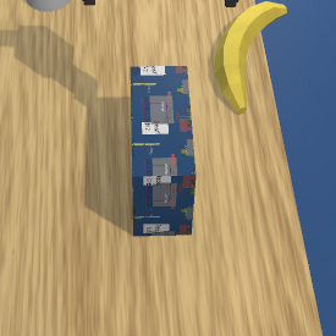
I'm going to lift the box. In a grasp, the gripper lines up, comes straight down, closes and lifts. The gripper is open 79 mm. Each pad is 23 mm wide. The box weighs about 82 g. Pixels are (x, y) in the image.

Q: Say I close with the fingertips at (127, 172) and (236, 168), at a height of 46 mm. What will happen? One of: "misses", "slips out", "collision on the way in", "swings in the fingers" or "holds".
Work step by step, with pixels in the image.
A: Way in: clear.
The fingers overlap it by 27 mm from their tips.
Width at the pads: 44 mm
Once gripped, the pads press on it about 5° from head-on.
Weight: about 82 g
Center of mass: (160, 149), 28 mm horizontally from the middle of where it's gripped
The pads can hold that.
Answer: holds
